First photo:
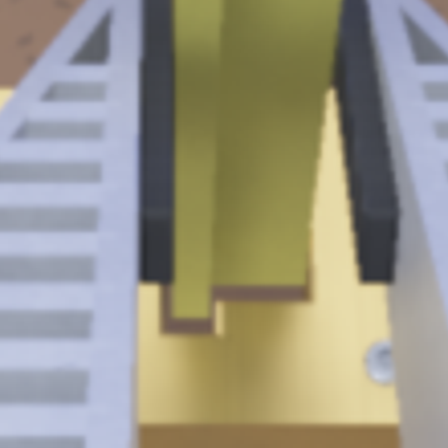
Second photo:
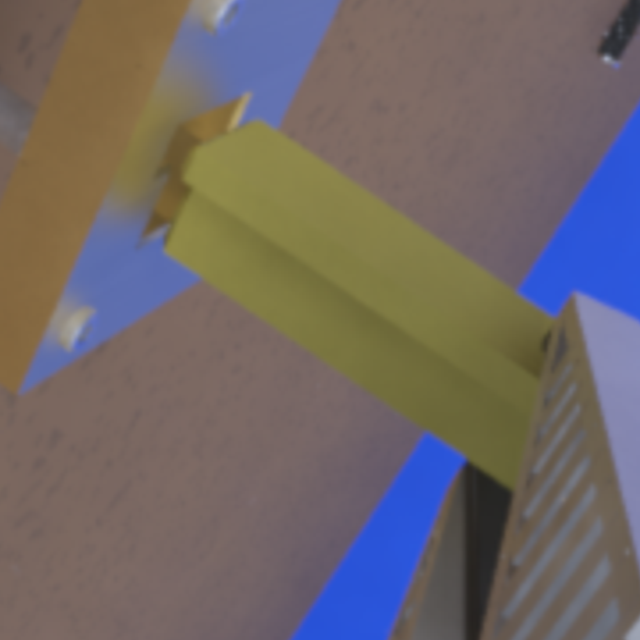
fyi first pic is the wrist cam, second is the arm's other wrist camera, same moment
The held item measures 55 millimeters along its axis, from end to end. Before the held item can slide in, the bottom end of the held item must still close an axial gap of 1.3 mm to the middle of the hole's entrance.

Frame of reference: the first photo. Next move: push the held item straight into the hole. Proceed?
Yes. It's lined up and straight, so slide it straight in.
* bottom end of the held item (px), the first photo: [237, 262]
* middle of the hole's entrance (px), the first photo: [236, 265]
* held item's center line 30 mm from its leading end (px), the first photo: [249, 78]
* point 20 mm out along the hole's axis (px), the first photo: [244, 150]
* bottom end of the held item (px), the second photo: [195, 184]
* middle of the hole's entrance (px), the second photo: [185, 174]
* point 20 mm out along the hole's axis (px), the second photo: [373, 302]
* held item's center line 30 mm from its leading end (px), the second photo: [479, 376]
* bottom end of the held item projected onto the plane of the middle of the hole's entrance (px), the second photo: [183, 175]
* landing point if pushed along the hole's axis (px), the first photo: [237, 269]

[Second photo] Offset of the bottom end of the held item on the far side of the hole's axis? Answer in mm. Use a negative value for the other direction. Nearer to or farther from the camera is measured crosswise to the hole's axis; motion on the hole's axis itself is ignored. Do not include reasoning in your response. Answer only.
0

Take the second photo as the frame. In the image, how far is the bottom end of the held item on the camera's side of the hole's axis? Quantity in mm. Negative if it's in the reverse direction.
0
